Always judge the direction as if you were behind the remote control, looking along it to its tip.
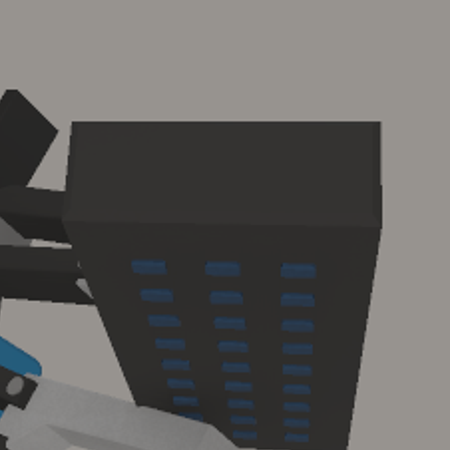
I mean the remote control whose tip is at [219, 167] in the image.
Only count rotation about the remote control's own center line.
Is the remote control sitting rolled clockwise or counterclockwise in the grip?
Clockwise
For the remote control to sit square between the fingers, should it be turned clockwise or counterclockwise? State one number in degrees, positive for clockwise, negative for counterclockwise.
-23
